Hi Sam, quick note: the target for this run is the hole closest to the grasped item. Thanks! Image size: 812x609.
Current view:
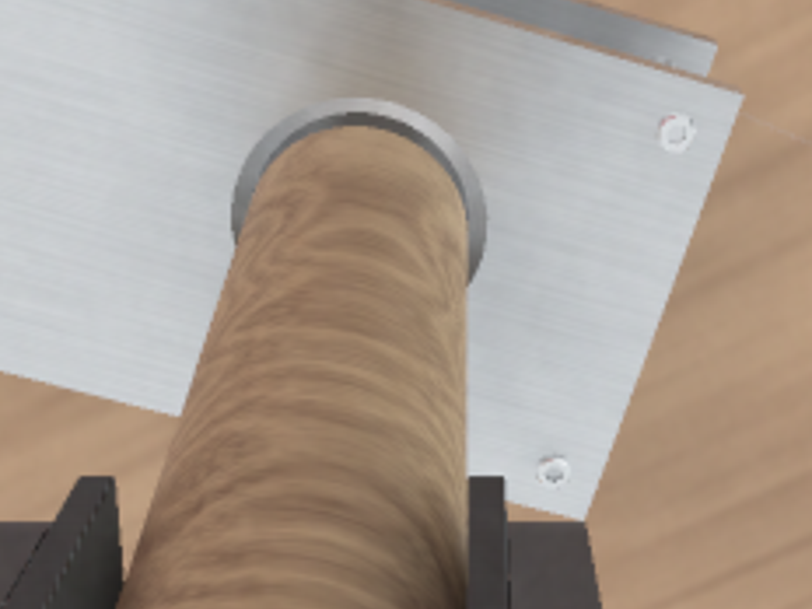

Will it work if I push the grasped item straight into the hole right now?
Yes. It's lined up and straight, so slide it straight in.

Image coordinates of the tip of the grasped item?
(357, 233)

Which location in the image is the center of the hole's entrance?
(359, 224)

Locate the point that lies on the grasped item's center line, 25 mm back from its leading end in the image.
(342, 330)

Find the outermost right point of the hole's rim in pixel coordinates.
(466, 243)

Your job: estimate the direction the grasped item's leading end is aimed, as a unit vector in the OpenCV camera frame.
[0.00, -0.49, 0.87]

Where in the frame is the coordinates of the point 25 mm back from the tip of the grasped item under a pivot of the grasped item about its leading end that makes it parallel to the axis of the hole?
(341, 328)
